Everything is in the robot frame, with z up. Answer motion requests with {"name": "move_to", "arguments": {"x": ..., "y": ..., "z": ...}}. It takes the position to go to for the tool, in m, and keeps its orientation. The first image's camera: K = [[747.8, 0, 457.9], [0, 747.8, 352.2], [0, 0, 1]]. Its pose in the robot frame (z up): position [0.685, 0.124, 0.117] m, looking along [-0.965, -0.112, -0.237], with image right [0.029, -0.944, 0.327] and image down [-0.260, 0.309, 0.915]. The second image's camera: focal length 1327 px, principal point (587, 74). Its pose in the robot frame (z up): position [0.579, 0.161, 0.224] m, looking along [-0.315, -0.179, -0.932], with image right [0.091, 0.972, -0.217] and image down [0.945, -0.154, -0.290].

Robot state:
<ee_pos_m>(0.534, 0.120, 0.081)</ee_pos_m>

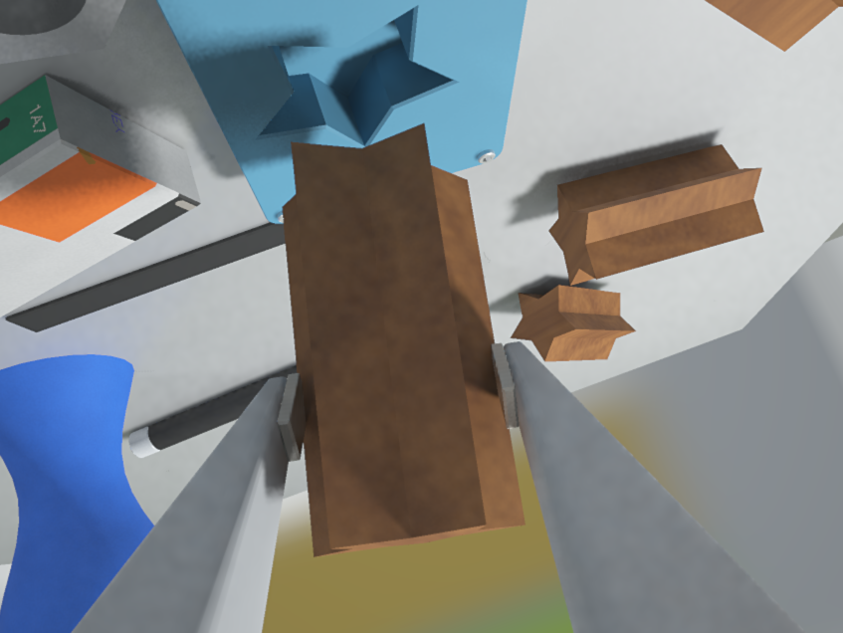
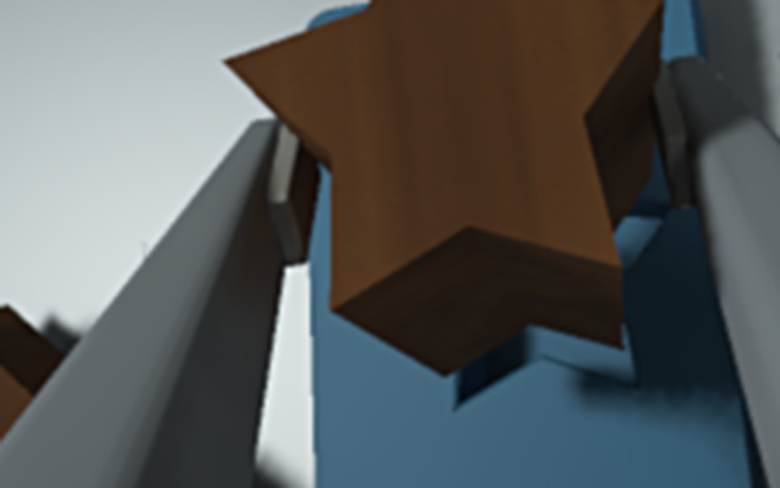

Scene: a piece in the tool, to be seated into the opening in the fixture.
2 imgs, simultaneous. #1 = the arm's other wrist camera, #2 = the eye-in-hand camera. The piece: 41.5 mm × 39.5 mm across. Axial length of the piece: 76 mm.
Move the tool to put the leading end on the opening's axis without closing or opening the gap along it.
{"name": "move_to", "arguments": {"x": 0.534, "y": 0.117, "z": 0.081}}
